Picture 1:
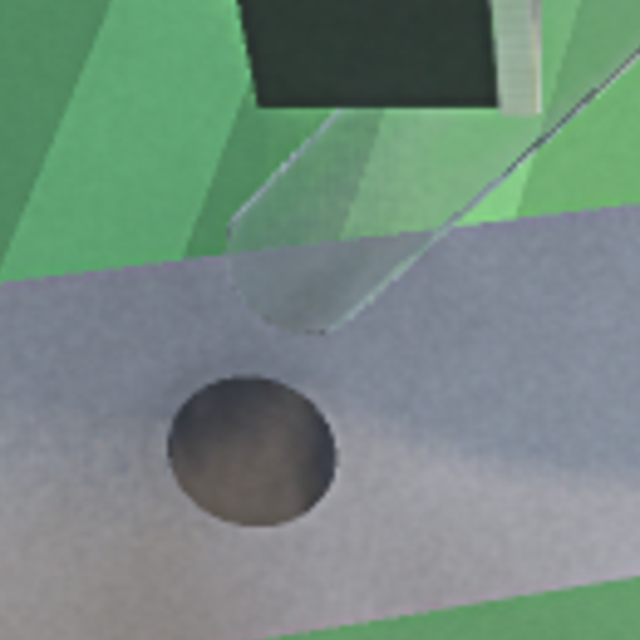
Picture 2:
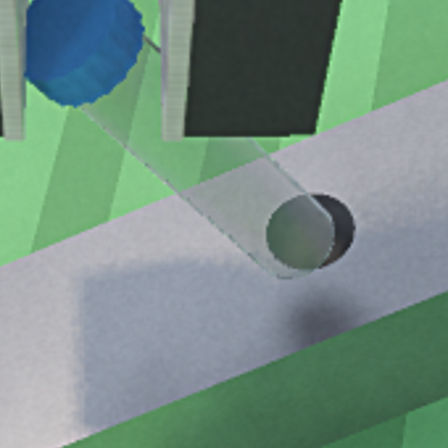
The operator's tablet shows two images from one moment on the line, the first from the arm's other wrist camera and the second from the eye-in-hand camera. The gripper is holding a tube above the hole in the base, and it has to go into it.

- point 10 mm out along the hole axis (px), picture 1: (274, 382)
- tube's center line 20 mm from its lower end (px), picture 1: (433, 131)
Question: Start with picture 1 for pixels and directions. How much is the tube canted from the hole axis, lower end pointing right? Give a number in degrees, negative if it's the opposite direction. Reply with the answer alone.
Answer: -18
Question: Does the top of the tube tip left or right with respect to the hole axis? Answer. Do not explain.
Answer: right
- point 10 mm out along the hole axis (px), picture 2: (298, 192)
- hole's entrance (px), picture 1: (252, 451)
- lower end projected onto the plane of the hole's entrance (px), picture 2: (312, 285)
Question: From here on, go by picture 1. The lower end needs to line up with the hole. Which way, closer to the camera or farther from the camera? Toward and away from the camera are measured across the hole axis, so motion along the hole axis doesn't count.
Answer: closer
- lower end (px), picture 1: (289, 270)
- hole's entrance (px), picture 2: (310, 231)
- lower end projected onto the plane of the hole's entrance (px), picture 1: (265, 349)
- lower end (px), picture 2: (299, 243)
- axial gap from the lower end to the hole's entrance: 11 mm
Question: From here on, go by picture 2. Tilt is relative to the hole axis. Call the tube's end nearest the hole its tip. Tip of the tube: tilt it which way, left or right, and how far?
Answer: 18° to the left
